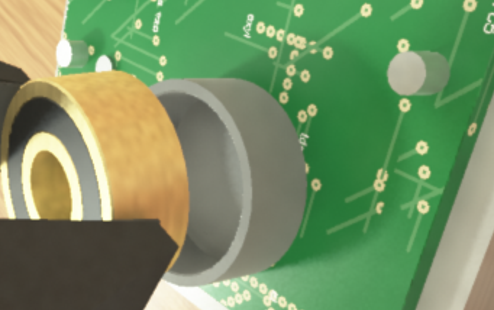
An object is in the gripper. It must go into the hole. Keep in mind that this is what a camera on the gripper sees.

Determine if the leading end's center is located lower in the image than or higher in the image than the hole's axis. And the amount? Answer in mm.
1.9 mm higher

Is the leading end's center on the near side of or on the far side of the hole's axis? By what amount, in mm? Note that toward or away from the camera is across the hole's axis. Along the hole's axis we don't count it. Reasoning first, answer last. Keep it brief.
Leading end at (122,177), hole at (175,184)
Gap along the axis ≈ 18.8 mm
Pushed straight in, it lands at (218,167)
Its miss has a component of 44.8 px to the near side
Scale that way ≈ 4.21 px/mm
Offset = 44.8 / 4.21 = 10.6 mm
Answer: 10.6 mm to the near side

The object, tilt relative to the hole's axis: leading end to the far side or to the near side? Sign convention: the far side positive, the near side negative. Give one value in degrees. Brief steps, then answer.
If it were straight, the object would be seen about 53° from end-on
It's seen about 58° from end-on
Its tail end leans 58 - 53 = 5° to the far side, so its leading end points to the near side
Answer: -5

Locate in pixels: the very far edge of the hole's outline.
(121,190)

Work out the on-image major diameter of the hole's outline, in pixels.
183

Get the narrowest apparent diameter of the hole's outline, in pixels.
119

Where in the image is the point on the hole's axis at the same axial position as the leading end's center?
(81,195)
